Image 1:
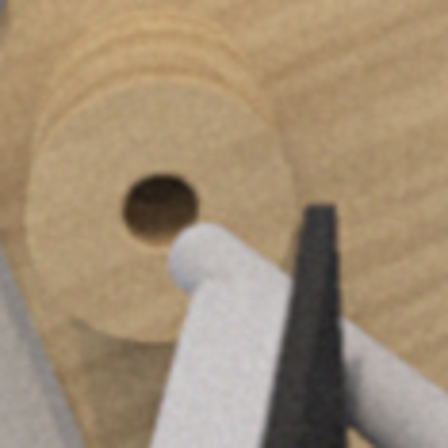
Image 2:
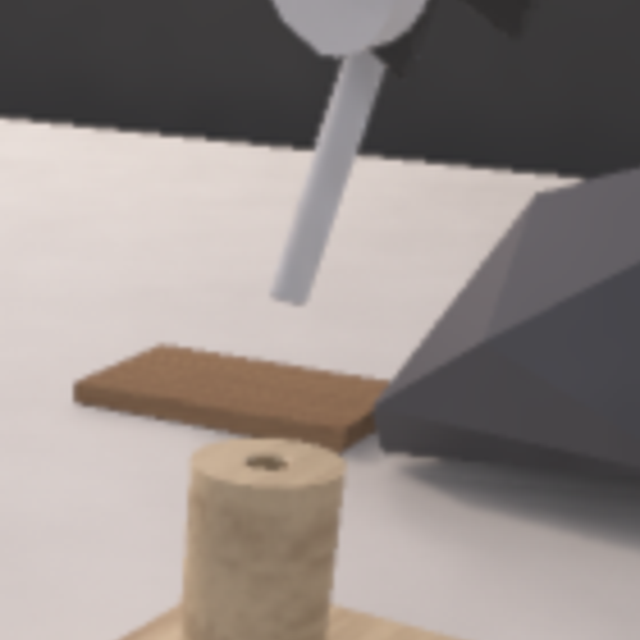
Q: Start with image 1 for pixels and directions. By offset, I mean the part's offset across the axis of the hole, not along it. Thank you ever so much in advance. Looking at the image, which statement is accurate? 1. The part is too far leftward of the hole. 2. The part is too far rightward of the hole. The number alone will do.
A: 2
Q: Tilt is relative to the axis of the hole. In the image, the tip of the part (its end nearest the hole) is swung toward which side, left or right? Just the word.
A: left
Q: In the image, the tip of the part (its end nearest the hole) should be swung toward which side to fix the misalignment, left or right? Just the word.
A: right
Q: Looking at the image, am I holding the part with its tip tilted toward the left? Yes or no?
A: Yes
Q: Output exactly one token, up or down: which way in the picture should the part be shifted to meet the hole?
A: down
